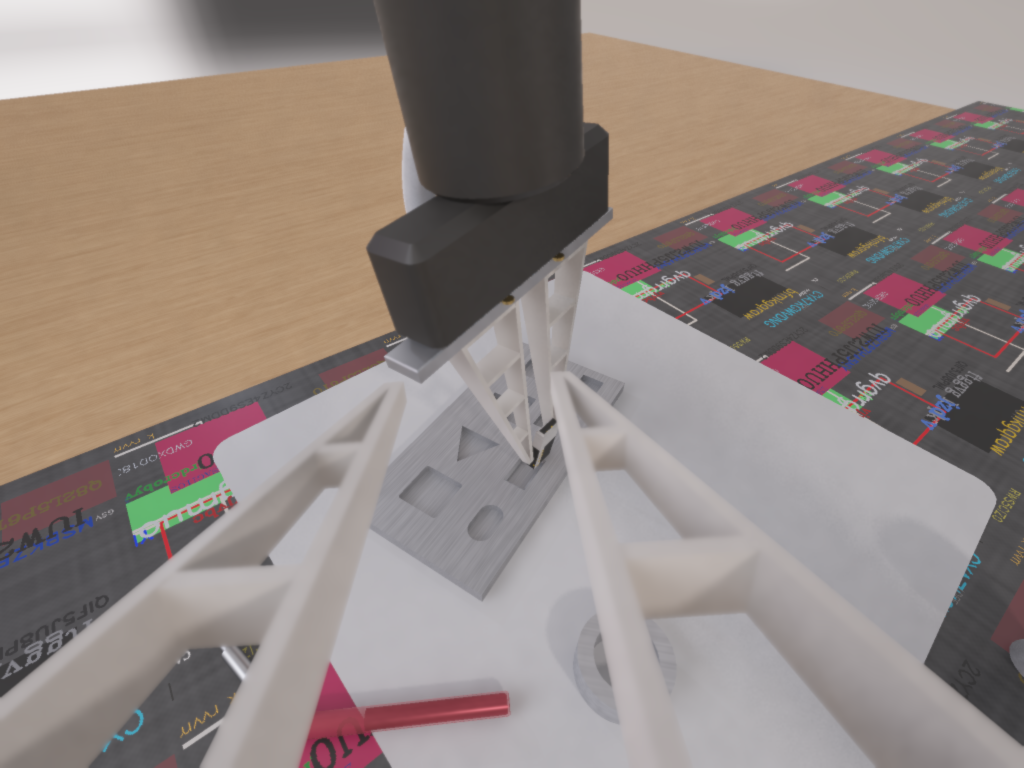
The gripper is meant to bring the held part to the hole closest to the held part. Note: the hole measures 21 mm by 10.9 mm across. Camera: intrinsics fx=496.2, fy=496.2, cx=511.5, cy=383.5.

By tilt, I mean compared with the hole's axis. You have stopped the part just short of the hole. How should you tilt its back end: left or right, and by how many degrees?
Left, 9°

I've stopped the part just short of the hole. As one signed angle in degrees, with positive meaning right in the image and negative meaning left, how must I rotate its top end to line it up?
-9°

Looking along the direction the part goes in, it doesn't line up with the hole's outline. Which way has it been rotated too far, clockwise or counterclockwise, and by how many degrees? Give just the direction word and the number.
clockwise 6

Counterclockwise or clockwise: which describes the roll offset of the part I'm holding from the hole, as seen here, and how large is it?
Clockwise, 6°.

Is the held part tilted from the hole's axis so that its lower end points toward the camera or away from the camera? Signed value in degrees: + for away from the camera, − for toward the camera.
-1

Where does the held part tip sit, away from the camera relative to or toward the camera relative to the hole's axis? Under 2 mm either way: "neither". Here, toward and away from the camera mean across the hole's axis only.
away

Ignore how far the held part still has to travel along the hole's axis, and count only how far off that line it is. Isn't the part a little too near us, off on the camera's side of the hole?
No

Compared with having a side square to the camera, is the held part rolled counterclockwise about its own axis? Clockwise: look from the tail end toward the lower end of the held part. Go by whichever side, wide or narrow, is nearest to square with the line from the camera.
no

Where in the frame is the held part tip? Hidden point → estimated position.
(537, 459)

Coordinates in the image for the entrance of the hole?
(525, 470)

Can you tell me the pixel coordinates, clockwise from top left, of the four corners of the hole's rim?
(526, 453), (542, 461), (523, 487), (506, 478)

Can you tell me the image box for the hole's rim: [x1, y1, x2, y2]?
[506, 453, 542, 487]

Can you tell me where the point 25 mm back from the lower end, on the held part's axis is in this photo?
(547, 430)

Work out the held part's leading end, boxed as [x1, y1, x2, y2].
[528, 451, 546, 468]

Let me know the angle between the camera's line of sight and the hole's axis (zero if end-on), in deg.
37°

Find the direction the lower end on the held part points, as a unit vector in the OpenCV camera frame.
[-0.17, 0.73, 0.66]

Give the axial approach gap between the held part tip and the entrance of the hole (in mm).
1.0 mm

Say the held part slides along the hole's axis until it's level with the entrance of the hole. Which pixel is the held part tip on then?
(537, 461)

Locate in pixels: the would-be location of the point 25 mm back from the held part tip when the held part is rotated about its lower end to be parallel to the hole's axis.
(540, 430)
